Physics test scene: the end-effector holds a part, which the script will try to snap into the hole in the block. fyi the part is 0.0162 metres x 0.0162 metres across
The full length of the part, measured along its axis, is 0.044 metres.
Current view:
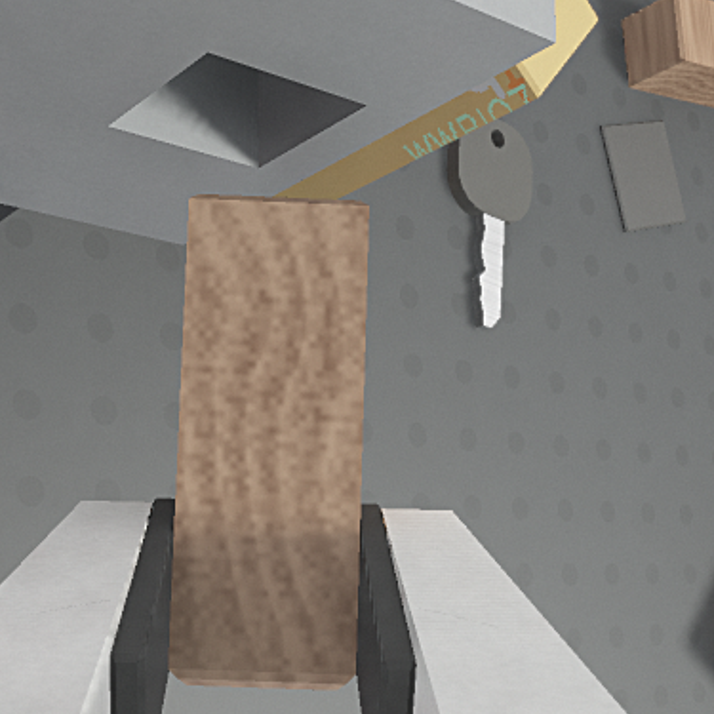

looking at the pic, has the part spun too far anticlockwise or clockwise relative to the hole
anticlockwise
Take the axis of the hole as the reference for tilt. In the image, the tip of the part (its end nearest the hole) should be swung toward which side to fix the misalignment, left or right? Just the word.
left
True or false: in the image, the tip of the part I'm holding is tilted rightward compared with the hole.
True
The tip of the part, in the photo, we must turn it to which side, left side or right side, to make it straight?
left
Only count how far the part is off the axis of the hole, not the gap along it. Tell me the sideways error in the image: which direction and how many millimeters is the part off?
Right, 3.9 mm
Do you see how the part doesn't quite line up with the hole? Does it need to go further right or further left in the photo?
It needs to go further left.
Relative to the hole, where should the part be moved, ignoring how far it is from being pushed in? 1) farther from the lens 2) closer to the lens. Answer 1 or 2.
2
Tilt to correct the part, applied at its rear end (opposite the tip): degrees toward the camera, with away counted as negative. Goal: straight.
-2°
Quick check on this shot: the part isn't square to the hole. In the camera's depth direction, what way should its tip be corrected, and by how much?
Toward the camera, 2°
